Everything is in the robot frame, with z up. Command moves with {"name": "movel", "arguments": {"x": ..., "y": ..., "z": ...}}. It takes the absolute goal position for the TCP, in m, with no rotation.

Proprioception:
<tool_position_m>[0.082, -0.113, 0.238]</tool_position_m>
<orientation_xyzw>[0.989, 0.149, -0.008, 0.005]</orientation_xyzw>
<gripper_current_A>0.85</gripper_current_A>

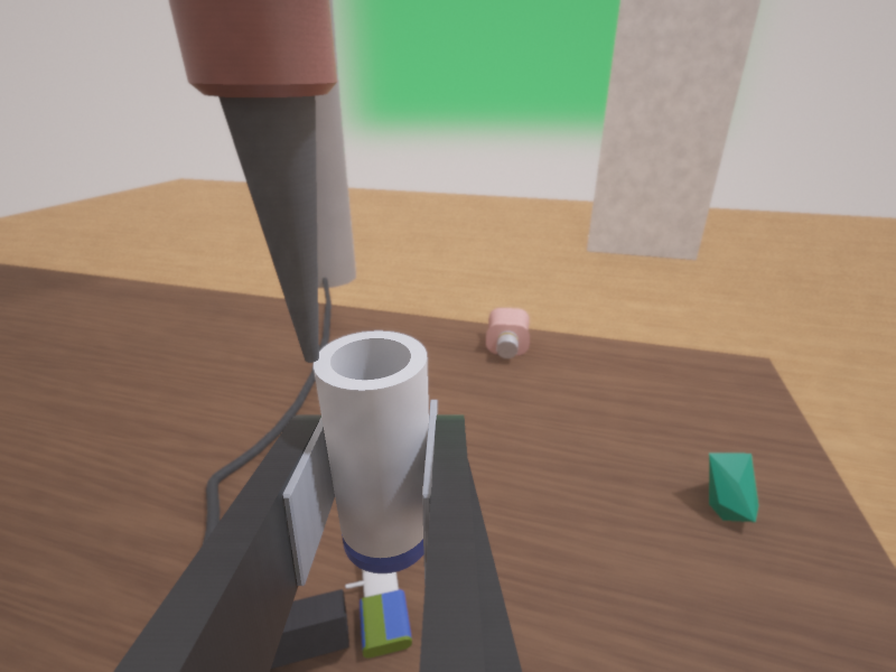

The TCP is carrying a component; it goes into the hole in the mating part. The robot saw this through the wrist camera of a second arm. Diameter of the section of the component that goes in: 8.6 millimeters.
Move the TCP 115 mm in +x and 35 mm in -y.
{"name": "movel", "arguments": {"x": 0.197, "y": -0.148, "z": 0.238}}
